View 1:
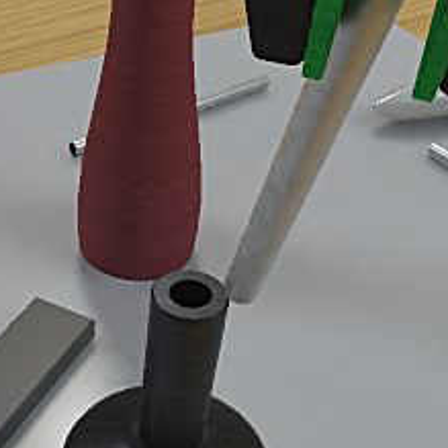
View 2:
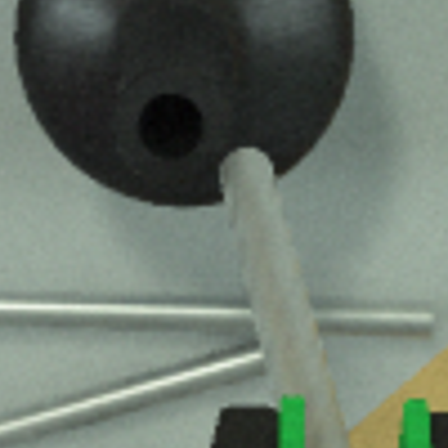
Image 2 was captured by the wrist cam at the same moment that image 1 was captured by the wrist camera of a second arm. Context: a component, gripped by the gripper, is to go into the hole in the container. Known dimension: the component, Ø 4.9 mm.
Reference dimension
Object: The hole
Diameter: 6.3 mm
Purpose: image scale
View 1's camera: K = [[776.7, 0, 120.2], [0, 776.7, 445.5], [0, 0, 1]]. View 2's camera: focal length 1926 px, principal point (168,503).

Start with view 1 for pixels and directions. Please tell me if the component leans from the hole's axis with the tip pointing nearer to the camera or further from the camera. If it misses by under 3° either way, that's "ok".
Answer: Further

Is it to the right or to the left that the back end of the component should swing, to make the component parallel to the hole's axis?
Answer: Left

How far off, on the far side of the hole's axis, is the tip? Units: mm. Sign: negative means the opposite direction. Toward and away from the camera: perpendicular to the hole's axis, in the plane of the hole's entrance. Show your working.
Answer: View 1: tip at (241,288), hole at (190,293)
View 2: tip at (245,171), hole at (170,126)
Let g be the gap along the axis, d the offset away from view 1's camera, and s the offset to the right in view 1
s ≈ 6.8 mm
In view 1 it looks 1.6 mm out along the axis: 0.77 g + 0.64 d - 0.02 s = 1.6
In view 2 it looks 2.9 mm out along the axis: 0.24 g - 0.94 d - 0.25 s = 2.9
Solving: g = 5.2 mm, d = -3.6 mm
So: -3.6

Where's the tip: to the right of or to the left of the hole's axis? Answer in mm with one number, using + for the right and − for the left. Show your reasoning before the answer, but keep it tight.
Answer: Tip at (241,288), hole at (190,293)
Gap along the axis ≈ 5.2 mm
Pushed straight in, it lands at (235,317)
Its miss has a component of 47.9 px to the right
Scale that way ≈ 7.1 px/mm
Offset = 47.9 / 7.1 = 6.7 mm
So: 6.7
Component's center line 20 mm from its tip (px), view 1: (284,191)
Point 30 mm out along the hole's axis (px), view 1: (220,87)
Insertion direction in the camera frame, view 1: [-0.04, 0.62, 0.78]
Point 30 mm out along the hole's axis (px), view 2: (156,216)
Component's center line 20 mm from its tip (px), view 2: (278,296)
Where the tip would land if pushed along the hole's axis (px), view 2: (245,157)

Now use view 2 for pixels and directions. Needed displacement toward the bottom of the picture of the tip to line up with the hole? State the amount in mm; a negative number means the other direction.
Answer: -2.8

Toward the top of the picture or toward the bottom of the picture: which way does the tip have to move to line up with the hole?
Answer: Up
